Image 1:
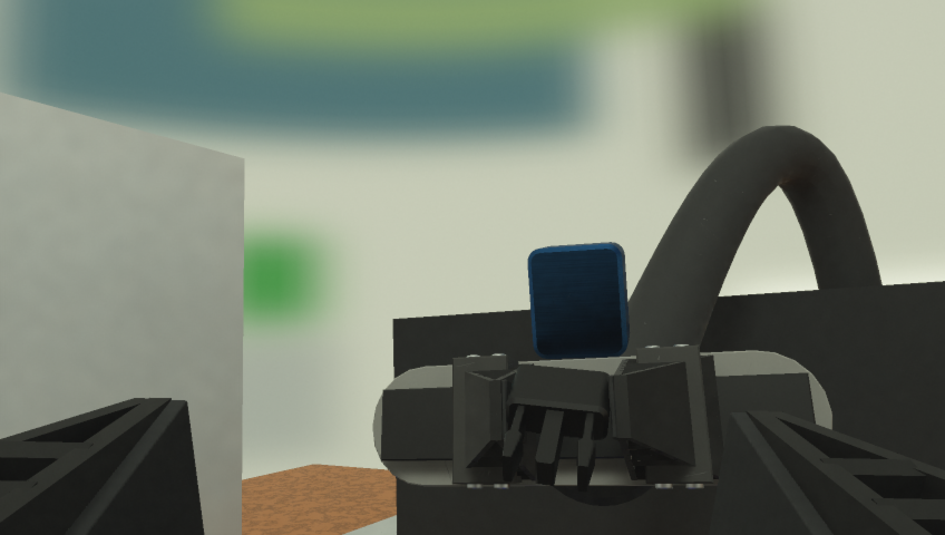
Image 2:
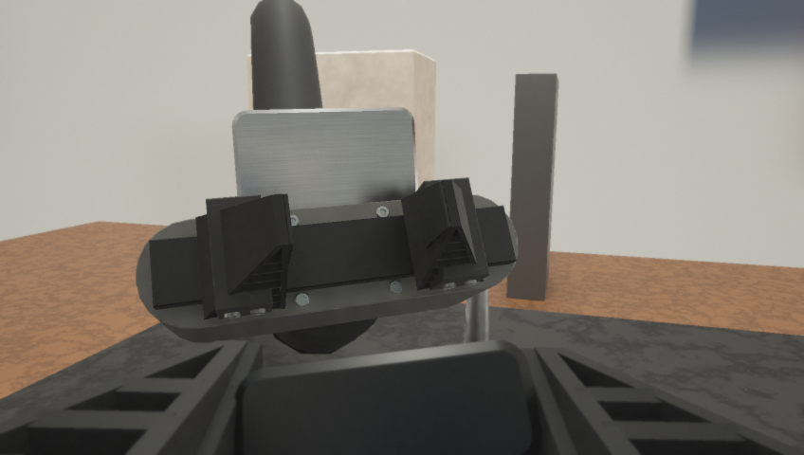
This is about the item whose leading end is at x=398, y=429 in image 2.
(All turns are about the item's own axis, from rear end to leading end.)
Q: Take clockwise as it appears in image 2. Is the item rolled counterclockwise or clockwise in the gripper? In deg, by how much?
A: 8° counterclockwise
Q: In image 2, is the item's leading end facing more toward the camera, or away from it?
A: Away
